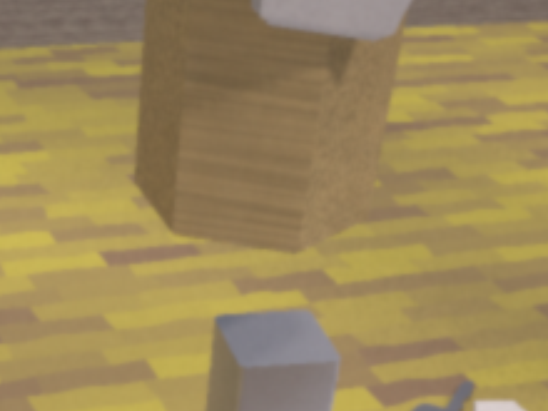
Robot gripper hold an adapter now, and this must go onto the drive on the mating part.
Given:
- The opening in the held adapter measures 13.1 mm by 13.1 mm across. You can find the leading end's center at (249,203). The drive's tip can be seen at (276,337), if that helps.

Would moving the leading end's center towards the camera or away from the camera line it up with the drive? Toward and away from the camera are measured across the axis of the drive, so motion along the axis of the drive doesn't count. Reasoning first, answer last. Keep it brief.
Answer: Leading end at (249,203), drive at (276,337)
Gap along the axis ≈ 17.6 mm
Pushed straight on, it lands at (234,340)
Its miss has a component of 8.0 px towards the camera
Scale that way ≈ 4.05 px/mm
Offset = 8.0 / 4.05 = 2.0 mm
=> away
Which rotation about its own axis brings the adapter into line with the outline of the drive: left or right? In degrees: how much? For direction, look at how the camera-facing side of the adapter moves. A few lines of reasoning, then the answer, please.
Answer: Across its leading end, its midline runs from (141,186) to (360,220)
Matched to the drive, that would run from (141,205) to (354,200)
So it's rolled about 24° left
=> right, 24 degrees
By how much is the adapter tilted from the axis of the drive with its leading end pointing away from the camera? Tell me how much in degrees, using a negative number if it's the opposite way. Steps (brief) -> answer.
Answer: If it were straight, the adapter would be seen about 67° from end-on
It's seen about 67° from end-on
Its rear end leans 67 - 67 = 0°
=> 0
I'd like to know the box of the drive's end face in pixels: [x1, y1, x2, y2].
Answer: [212, 309, 343, 367]
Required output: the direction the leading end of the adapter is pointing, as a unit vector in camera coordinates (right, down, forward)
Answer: [-0.08, 0.79, 0.61]
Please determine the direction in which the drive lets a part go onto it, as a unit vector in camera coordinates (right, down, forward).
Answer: [-0.06, 0.79, 0.61]
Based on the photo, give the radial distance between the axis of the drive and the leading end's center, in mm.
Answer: 5.3 mm
